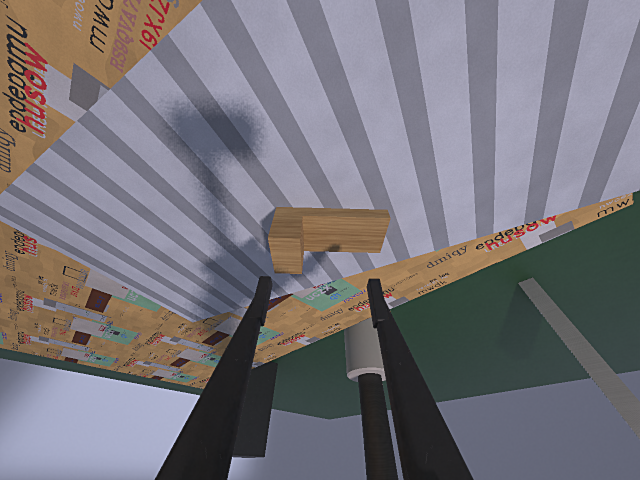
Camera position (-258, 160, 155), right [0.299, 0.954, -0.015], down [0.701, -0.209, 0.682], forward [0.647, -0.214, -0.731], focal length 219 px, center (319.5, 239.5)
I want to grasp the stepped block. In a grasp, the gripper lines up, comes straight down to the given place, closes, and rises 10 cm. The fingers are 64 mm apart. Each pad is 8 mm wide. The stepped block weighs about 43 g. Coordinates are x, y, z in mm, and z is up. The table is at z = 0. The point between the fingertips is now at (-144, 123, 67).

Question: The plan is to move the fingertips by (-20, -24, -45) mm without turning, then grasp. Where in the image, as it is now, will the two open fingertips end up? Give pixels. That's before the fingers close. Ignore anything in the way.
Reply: (243, 224) and (325, 225)

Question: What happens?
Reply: It's held firmly, and lifts cleanly.

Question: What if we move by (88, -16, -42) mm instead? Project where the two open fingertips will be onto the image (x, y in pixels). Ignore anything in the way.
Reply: (301, 298) and (359, 299)

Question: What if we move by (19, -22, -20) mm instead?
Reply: (262, 278) and (340, 279)

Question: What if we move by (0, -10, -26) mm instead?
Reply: (266, 254) and (349, 256)

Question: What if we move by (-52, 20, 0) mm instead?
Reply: (263, 213) and (391, 215)

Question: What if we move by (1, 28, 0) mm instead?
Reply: (311, 274) and (410, 276)

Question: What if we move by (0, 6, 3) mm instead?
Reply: (279, 283) and (377, 285)

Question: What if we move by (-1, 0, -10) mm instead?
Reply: (273, 268) and (364, 270)

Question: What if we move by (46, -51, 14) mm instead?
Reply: (236, 337) and (315, 339)
